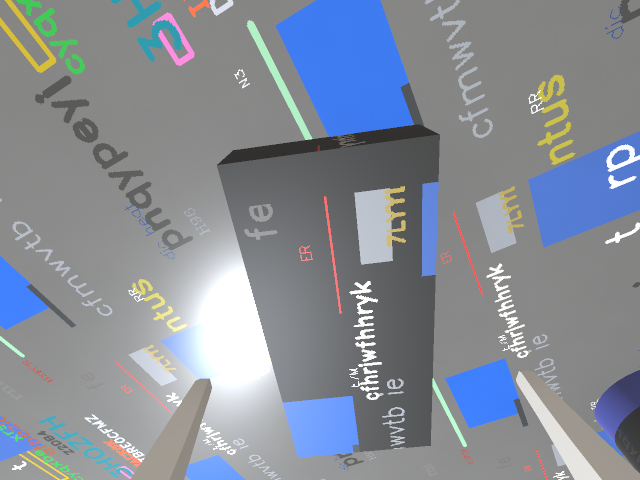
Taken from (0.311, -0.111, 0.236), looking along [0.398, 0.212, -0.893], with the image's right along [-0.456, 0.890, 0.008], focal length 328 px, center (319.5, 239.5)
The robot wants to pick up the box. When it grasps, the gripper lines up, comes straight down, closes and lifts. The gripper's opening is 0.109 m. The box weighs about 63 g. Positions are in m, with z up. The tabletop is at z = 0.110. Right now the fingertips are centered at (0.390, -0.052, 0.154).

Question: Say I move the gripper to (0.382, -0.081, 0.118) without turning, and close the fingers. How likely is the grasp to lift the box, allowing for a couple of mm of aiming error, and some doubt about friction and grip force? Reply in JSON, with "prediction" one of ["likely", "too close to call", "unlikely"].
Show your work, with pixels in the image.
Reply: Open fingertips: (176, 279) and (432, 272)
Their height above the table: 0.008 m
Way in: clear.
The fingers overlap it by 0.015 m from their tips.
Width at the pads: 0.071 m
Once gripped, the pads press on it about 10° from head-on.
Weight: about 63 g
Center of mass: (347, 321), 0.023 m horizontally from the middle of where it's gripped
The pads can hold that.
Answer: {"prediction": "likely"}
